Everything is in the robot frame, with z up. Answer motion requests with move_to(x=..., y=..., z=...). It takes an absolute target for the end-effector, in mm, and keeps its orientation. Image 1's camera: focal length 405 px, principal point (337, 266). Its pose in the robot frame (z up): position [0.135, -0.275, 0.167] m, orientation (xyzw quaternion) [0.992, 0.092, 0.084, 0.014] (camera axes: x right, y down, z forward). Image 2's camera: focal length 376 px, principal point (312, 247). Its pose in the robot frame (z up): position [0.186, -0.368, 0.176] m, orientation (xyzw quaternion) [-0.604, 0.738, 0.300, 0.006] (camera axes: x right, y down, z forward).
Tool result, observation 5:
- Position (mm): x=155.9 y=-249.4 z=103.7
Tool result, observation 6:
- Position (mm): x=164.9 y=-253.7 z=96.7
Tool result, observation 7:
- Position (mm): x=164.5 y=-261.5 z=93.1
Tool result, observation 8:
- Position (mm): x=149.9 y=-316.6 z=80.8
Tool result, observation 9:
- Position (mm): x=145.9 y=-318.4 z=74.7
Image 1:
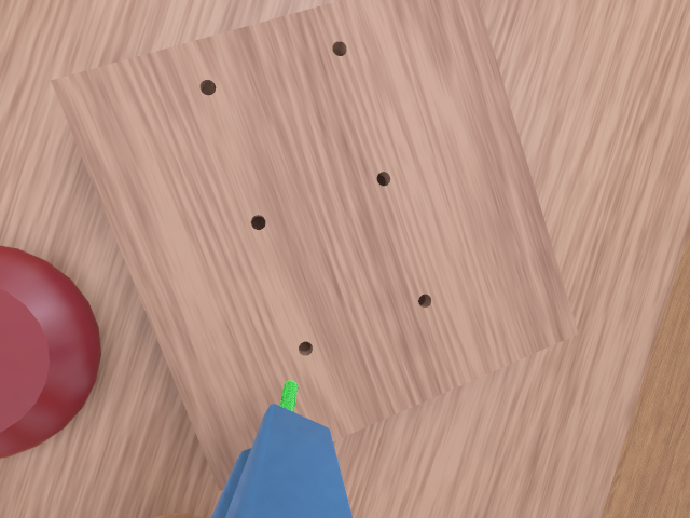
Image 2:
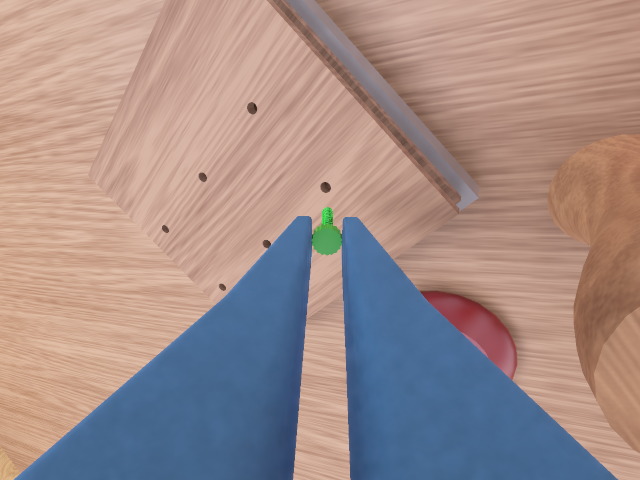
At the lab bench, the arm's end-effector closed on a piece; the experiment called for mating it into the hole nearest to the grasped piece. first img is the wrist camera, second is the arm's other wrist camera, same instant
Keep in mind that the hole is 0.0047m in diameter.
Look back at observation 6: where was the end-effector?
x=164.9 y=-253.7 z=96.7
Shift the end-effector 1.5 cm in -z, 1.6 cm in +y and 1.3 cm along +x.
move_to(x=158.9, y=-302.4, z=59.7)
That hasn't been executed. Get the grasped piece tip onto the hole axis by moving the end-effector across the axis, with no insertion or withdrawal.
move_to(x=150.4, y=-311.8, z=74.7)
